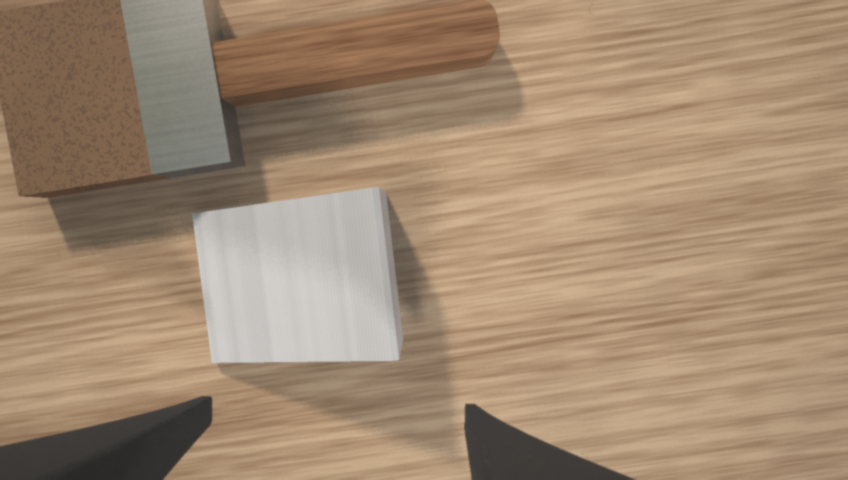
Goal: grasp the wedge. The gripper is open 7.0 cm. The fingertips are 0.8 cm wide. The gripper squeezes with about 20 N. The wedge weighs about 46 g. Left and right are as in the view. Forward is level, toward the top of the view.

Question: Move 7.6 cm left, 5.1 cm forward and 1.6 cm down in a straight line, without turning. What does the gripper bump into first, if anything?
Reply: Nothing
